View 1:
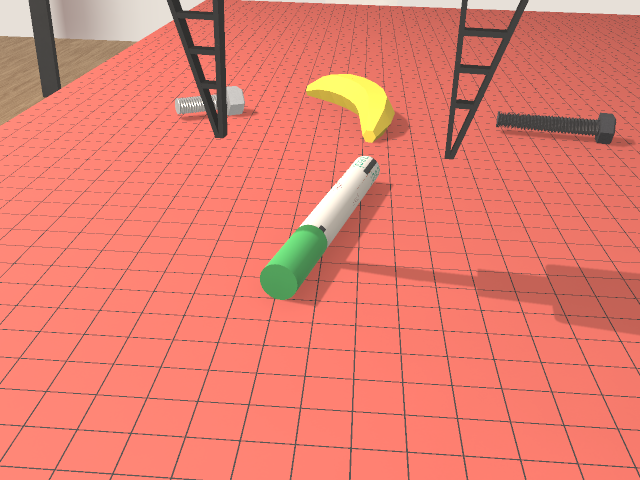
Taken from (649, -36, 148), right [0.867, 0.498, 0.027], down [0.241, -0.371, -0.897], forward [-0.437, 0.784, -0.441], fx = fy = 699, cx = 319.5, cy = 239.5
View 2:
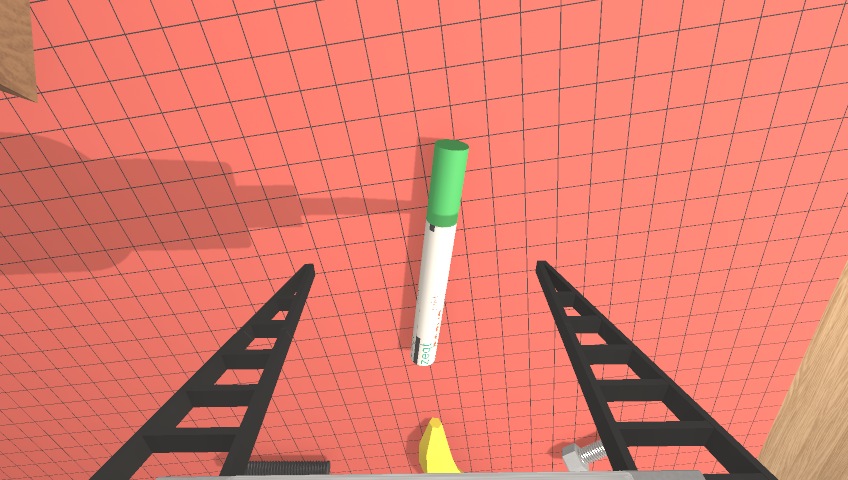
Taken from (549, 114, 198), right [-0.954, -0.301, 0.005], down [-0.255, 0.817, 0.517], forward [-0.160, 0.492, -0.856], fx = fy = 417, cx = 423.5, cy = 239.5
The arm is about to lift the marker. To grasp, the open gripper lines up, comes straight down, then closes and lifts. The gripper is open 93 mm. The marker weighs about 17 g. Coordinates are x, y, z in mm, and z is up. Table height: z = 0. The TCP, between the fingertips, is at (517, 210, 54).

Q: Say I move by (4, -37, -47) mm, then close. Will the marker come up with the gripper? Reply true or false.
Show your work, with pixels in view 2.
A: Open fingertips: (340, 147) and (537, 145)
Their height above the table: 7 mm
Way in: clear.
The fingers overlap it by 9 mm from their tips.
Width at the pads: 15 mm
Once gripped, the pads press on it head-on.
Weight: about 17 g
Center of mass: (435, 266), 69 mm horizontally from the middle of where it's gripped
The pads can hold that.
Answer: true
